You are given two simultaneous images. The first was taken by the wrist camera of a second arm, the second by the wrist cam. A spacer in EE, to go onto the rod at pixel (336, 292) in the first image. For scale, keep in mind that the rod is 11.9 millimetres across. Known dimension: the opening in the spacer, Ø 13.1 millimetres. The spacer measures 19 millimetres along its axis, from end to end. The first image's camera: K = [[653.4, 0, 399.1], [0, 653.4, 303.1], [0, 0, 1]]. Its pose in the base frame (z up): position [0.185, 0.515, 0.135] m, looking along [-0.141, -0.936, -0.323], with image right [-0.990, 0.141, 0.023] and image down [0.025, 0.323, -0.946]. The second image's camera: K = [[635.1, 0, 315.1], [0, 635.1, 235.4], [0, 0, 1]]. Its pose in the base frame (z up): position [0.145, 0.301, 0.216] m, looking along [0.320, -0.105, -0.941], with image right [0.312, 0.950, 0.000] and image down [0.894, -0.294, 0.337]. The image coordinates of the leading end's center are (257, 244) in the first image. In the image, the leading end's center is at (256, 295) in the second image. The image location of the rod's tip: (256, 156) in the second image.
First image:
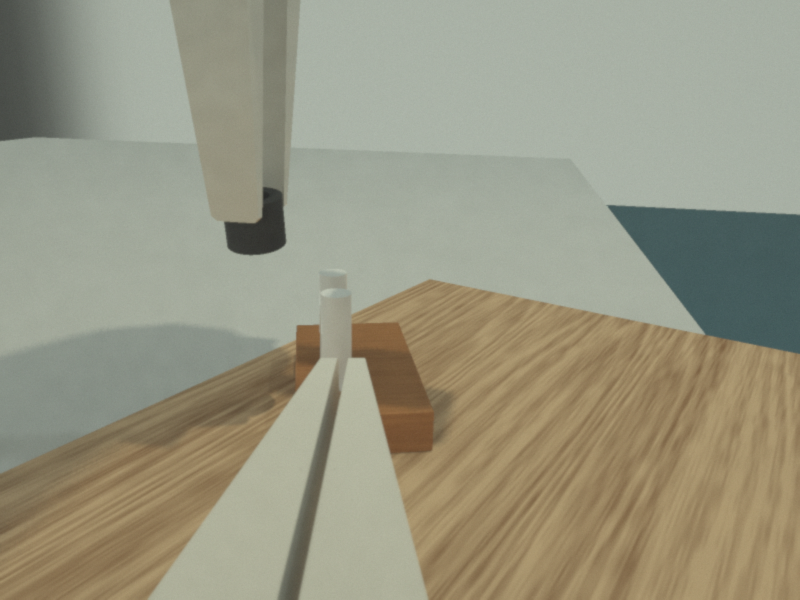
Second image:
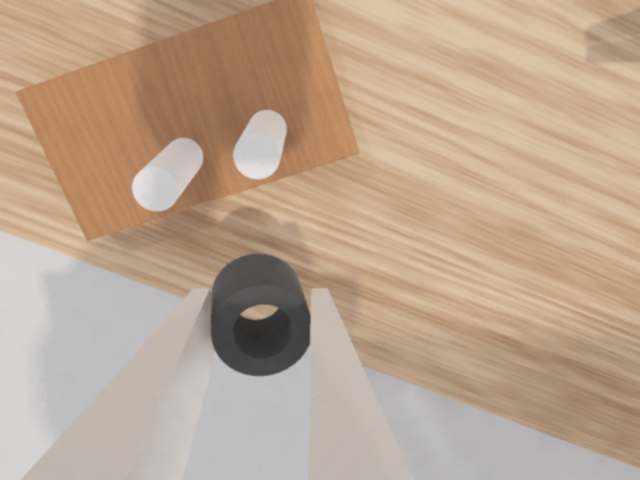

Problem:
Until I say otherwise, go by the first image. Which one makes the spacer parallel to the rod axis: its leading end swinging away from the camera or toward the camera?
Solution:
Toward

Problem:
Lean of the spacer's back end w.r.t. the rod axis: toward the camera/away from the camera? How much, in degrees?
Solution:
Toward, 8.4°

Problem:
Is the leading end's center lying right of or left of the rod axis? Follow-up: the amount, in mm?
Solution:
Left, 29.3 mm

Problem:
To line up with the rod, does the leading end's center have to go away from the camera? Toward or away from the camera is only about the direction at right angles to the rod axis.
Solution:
No
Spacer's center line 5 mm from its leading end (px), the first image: (255, 231)
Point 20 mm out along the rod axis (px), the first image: (335, 242)
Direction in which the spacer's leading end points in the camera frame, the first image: [0.00, 0.89, 0.46]
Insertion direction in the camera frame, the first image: [-0.02, 0.95, 0.32]
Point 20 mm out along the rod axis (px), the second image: (248, 175)
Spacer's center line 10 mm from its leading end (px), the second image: (259, 313)
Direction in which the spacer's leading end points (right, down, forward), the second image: [-0.15, -0.33, 0.93]
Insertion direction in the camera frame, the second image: [0.00, -0.34, 0.94]
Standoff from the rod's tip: 17.4 mm
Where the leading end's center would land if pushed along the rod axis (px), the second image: (262, 268)
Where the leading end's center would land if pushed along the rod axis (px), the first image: (259, 287)
